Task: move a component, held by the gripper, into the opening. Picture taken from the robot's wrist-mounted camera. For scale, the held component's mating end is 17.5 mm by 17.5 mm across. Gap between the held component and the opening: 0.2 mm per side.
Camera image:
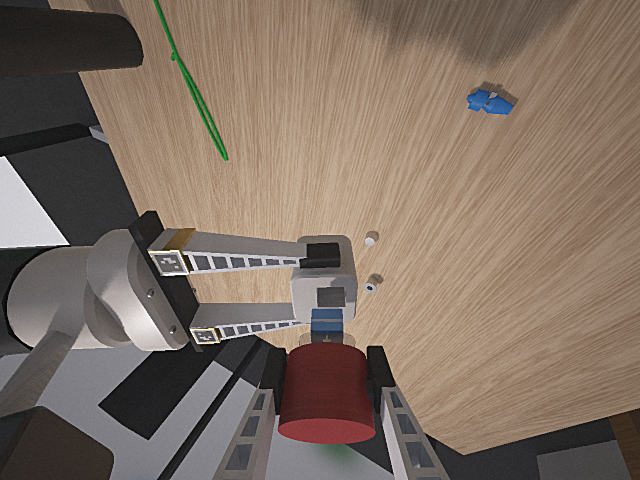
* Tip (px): [327, 317]
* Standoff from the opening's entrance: 10 mm
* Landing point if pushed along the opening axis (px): [327, 304]
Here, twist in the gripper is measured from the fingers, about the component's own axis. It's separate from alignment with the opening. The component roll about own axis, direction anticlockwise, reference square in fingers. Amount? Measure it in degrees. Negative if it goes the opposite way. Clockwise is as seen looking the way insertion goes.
0
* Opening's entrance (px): [331, 297]
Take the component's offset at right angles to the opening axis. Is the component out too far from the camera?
Yes
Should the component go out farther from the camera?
No
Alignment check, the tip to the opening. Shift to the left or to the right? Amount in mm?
Right, 3 mm
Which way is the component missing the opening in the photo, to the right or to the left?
It's missing it to the left.
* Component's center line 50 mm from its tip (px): [326, 414]
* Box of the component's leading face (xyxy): [312, 308, 341, 326]
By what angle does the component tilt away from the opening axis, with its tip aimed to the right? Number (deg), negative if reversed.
+1
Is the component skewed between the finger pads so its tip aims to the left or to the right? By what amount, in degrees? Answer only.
Right, 2°
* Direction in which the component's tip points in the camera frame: [0.03, -0.57, 0.82]
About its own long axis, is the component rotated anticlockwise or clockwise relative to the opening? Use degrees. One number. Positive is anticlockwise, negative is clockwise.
0
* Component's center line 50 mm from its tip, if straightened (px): [329, 414]
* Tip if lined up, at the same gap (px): [332, 310]
